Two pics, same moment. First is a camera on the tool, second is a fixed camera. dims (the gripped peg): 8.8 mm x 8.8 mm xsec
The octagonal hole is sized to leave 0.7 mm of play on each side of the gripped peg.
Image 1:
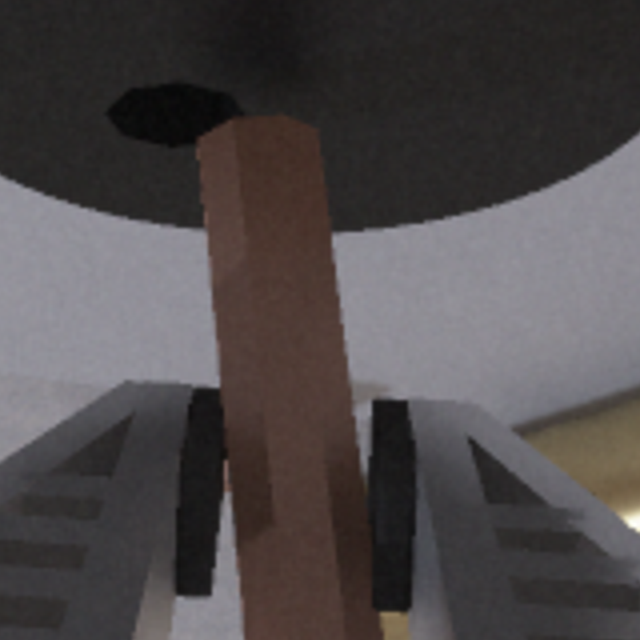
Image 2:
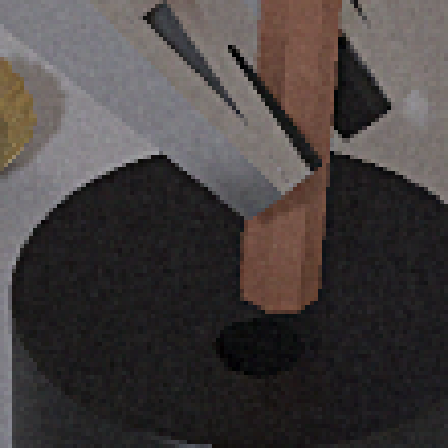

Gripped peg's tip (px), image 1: (257, 145)
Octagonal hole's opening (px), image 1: (175, 115)
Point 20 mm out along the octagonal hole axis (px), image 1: (171, 367)
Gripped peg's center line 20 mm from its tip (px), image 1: (286, 402)
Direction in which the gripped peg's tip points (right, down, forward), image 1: [-0.06, -0.82, 0.56]
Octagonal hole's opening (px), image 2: (258, 347)
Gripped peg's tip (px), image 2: (278, 289)
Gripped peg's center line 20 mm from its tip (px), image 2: (289, 144)
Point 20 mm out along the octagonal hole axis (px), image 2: (263, 211)
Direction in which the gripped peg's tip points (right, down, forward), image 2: [-0.07, 0.86, 0.50]
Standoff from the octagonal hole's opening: 4 mm
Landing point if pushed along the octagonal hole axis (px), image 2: (278, 313)
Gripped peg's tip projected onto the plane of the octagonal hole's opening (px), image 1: (257, 102)
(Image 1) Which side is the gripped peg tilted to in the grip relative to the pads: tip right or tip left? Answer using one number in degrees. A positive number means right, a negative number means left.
-8.6
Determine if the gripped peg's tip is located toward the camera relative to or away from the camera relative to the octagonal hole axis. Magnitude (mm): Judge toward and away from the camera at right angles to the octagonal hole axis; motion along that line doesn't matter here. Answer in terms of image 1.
2 mm toward
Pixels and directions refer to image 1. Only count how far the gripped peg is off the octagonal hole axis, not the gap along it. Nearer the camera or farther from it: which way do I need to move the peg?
Farther from it.
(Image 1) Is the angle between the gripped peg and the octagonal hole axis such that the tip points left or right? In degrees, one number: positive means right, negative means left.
-5.3
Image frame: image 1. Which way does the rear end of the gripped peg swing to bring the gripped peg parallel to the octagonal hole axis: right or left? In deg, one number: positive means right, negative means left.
-5.3
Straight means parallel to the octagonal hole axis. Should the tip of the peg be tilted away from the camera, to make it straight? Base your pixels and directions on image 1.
No
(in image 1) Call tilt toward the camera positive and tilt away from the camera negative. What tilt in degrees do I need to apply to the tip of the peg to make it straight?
+2.0°
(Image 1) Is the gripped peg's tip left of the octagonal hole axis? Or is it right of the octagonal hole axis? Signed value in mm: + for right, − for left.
6
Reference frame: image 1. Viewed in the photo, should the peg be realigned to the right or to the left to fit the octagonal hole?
Left
